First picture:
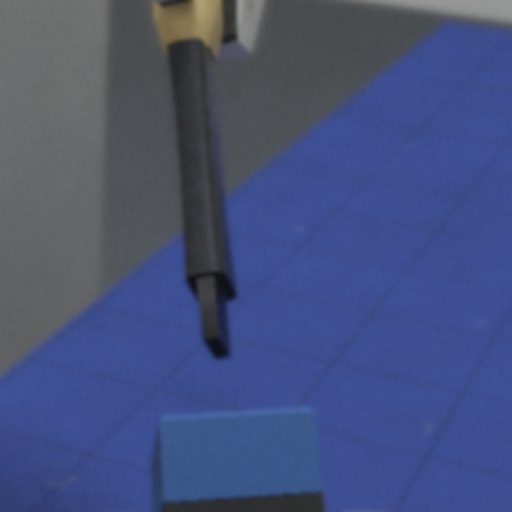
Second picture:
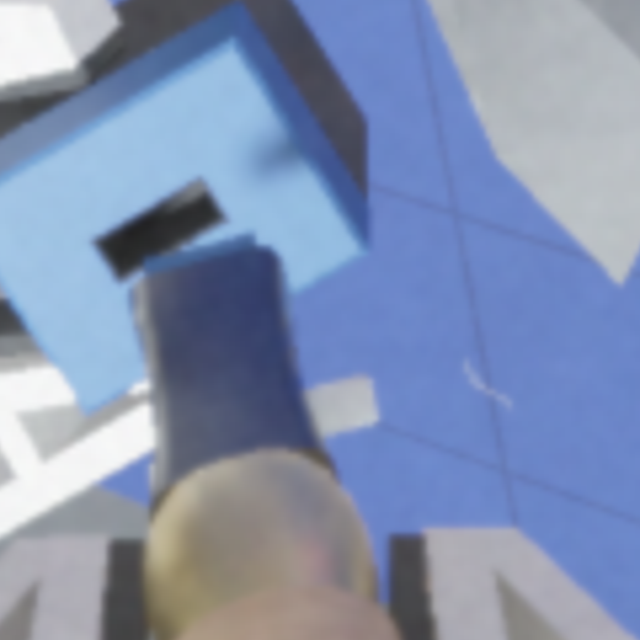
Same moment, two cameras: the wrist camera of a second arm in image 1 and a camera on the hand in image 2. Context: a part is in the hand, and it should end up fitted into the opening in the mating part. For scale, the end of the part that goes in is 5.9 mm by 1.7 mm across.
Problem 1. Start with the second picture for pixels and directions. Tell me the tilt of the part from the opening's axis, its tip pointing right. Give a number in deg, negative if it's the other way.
-5

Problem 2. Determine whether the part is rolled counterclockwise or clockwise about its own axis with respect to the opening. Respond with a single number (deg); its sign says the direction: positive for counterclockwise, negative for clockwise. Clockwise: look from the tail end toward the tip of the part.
-17

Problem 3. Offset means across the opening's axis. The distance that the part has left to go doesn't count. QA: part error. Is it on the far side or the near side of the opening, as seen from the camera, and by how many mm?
Near side, 2.1 mm

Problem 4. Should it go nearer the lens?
No

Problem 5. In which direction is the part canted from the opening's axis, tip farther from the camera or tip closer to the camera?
farther
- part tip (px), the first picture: (216, 349)
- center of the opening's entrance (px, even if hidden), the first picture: (228, 433)
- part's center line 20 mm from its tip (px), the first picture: (201, 175)
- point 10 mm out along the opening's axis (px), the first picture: (220, 333)
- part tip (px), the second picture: (203, 260)
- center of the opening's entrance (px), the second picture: (160, 230)
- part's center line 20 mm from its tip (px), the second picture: (226, 391)
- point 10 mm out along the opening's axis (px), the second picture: (150, 297)
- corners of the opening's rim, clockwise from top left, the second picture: (95, 242), (200, 180), (224, 219), (119, 280)
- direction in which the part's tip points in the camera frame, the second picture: [-0.10, -0.09, 0.99]
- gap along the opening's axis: 9.4 mm
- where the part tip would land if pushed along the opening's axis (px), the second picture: (209, 199)
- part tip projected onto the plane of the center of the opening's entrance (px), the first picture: (223, 441)
